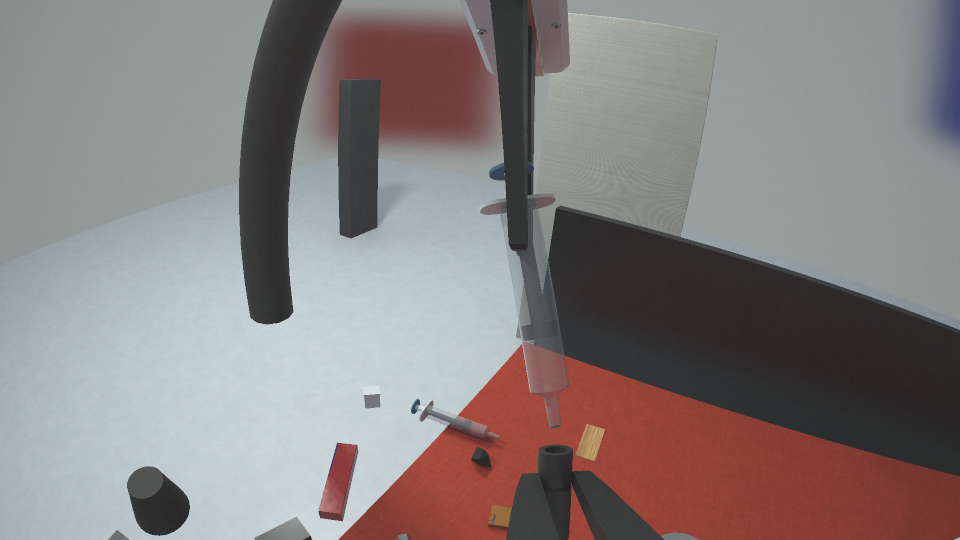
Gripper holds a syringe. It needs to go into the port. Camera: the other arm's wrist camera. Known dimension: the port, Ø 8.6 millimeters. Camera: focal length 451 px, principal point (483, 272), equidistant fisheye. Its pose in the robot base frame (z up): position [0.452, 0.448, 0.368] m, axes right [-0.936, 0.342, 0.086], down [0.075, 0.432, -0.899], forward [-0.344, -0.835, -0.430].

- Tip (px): (555, 426)
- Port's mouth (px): (555, 449)
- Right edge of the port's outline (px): (566, 449)
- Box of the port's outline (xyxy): [544, 446, 566, 453]
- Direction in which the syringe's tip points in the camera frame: [0.16, 0.98, -0.13]
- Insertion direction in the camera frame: [0.01, 1.00, -0.07]
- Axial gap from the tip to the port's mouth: 8.0 mm
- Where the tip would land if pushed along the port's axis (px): (555, 445)
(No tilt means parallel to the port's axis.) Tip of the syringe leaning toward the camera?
Yes
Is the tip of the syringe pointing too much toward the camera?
Yes
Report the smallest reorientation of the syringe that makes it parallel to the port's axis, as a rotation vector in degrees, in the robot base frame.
[-6, -6, -4]
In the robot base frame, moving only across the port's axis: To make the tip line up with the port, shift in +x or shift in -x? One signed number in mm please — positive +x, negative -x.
2.6
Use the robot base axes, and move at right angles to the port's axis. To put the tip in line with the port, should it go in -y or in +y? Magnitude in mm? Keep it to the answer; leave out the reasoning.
+y, 4.4 mm
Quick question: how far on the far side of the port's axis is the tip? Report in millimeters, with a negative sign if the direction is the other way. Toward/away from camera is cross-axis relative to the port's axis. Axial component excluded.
5.8
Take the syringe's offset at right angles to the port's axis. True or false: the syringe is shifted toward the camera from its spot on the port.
False
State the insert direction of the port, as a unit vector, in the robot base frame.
[0.09, 0.49, -0.86]
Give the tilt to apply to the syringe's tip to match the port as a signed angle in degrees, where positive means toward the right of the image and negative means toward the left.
-9°
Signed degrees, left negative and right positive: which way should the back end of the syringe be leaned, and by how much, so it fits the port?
+9°
